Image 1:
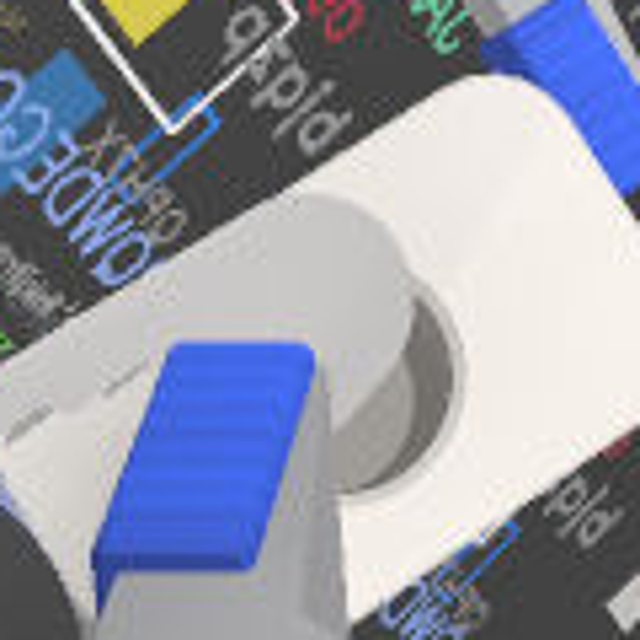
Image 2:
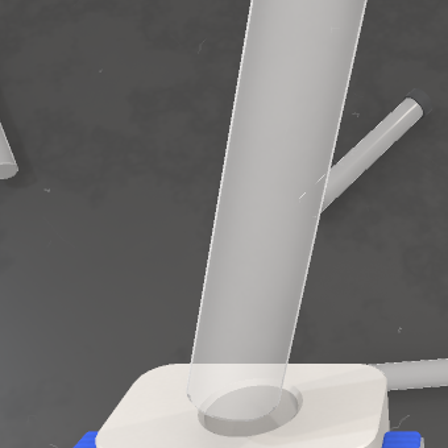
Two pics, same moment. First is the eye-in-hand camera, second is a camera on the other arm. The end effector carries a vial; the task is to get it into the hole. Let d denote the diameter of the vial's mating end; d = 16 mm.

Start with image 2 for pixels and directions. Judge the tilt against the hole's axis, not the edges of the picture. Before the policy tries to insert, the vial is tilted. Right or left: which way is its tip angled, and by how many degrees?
Left, 16.1 degrees
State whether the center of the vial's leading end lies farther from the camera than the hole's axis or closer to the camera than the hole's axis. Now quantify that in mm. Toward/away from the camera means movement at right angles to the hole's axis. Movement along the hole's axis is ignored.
Closer, 5.5 mm
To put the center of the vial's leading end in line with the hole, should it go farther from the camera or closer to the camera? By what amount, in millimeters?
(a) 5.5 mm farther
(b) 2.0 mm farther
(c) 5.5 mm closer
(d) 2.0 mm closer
a
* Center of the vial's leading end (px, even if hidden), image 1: [309, 299]
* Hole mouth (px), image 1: [340, 379]
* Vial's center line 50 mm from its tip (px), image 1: [161, 425]
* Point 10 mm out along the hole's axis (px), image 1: [345, 373]
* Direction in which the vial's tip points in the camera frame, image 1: [0.00, 0.02, 1.00]
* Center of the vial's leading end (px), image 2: [233, 398]
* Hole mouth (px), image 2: [251, 406]
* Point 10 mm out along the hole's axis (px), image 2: [244, 360]
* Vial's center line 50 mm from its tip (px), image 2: [285, 125]
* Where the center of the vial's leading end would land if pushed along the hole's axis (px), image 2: [237, 425]
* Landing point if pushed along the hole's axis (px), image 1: [307, 304]
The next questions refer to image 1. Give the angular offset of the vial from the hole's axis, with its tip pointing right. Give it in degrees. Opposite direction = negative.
10.9
